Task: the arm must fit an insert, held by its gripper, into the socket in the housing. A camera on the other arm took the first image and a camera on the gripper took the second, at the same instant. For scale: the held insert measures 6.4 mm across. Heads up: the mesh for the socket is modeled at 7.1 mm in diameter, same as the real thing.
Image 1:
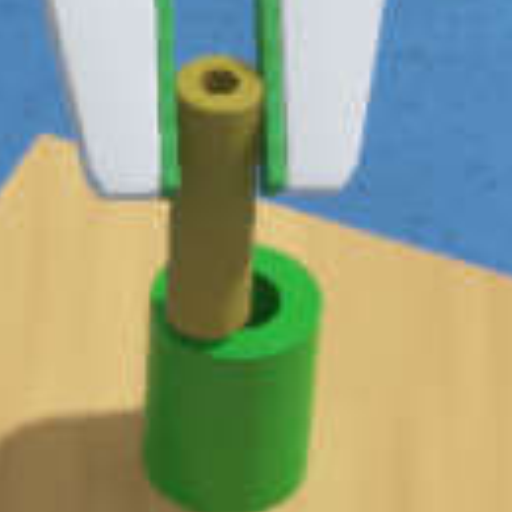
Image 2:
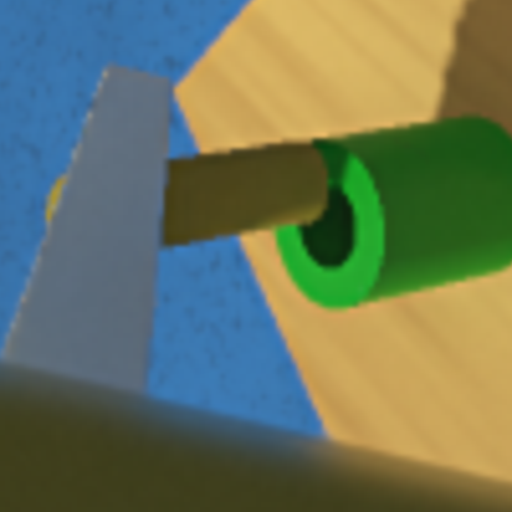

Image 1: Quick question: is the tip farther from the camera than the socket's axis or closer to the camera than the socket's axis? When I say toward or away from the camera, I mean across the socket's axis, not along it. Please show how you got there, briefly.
Image 1: tip at [206, 309], socket at [235, 298]
Image 2: tip at [301, 181], socket at [326, 223]
Let g be the gap along the axis, d the offset away from image 1's camera, and s the offset to the right in image 1
s ≈ -2.2 mm
In image 1 it looks -0.9 mm out along the axis: 0.73 g + 0.68 d = -0.9
In image 2 it looks 1.4 mm out along the axis: 0.75 g - 0.46 d + 0.47 s = 1.4
Solving: g = 1.5 mm, d = -2.9 mm
Answer: Closer

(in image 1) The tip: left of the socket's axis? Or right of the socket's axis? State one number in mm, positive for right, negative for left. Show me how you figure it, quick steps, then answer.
Tip at [206, 309], socket at [235, 298]
Gap along the axis ≈ 1.4 mm
Pushed straight in, it lands at [206, 322]
Its miss has a component of 28.3 px left
Scale that way ≈ 13.12 px/mm
Offset = 28.3 / 13.12 = 2.2 mm
Answer: -2.2
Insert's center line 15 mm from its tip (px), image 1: [214, 159]
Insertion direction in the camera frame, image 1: [0.03, 0.71, 0.71]
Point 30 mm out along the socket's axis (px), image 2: [6, 285]
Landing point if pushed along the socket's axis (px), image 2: [314, 178]

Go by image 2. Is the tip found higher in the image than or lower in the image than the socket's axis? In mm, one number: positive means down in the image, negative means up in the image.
-3.6

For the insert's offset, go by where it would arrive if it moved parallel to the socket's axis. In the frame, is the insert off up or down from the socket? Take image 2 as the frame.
up
